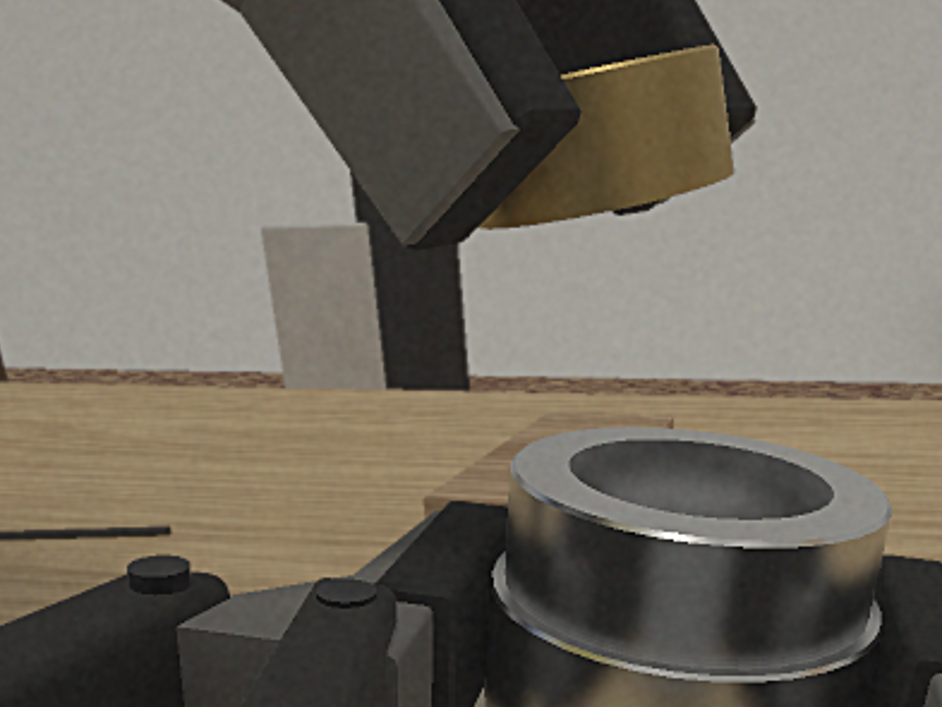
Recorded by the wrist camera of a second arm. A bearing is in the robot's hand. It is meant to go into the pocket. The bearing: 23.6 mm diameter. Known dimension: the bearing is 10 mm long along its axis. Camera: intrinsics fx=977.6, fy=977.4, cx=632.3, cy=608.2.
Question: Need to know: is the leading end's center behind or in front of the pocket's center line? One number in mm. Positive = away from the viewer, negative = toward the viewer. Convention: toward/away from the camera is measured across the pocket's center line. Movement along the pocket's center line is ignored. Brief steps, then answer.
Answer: Leading end at (604, 198), pocket at (701, 474)
Gap along the axis ≈ 22.5 mm
Pushed straight in, it lands at (584, 442)
Its miss has a component of 20.4 px away from the viewer
Scale that way ≈ 2.77 px/mm
Offset = 20.4 / 2.77 = 7.4 mm
Answer: 7.4
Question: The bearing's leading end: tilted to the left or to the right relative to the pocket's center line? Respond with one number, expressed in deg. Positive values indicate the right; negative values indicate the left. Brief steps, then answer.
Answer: Leading end at (604, 198)
10 mm back along its center line: (580, 74)
If it were straight, that would be at (614, 72)
The difference has a component of 32.6 px to the left
At about 11.69 px/mm, that's 32.6 / 11.69 = 2.8 mm
Its back end leans asin(2.8 / 10) = 16° that way, so its leading end points to the right
Answer: 16
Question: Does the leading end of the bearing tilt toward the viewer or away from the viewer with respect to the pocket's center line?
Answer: Away
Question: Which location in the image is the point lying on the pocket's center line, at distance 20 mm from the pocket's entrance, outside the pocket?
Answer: (730, 246)
